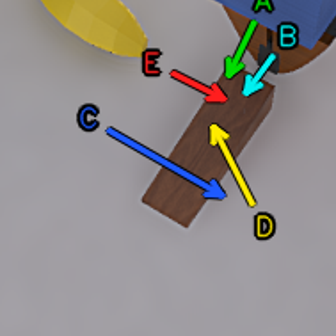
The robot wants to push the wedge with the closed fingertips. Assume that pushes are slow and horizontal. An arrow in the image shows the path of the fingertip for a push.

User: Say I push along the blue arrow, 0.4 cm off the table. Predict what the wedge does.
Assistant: It slides, and turns counterclockwise by about 45° (seen from above).

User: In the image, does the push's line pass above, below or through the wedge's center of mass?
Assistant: Below it

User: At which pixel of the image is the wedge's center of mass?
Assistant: (219, 131)

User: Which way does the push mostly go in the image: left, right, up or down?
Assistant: right

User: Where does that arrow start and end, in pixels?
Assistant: From (109, 130) to (221, 195)
